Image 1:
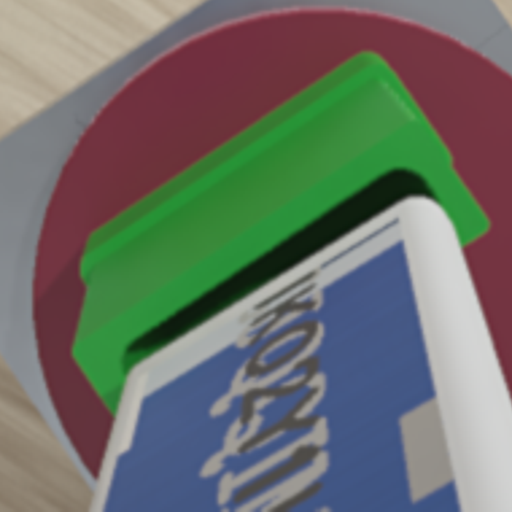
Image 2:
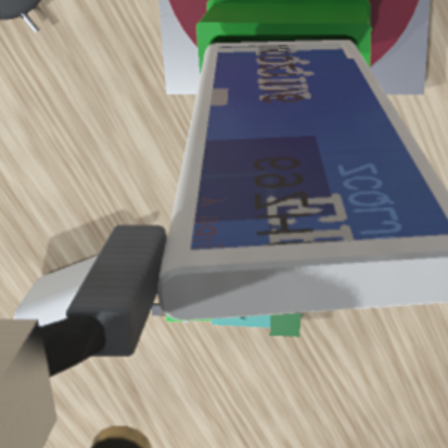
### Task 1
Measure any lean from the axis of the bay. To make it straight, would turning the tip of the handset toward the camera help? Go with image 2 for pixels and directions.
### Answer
Yes
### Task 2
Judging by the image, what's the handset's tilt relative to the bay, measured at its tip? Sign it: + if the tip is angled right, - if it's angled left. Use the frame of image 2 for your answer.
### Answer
-6°
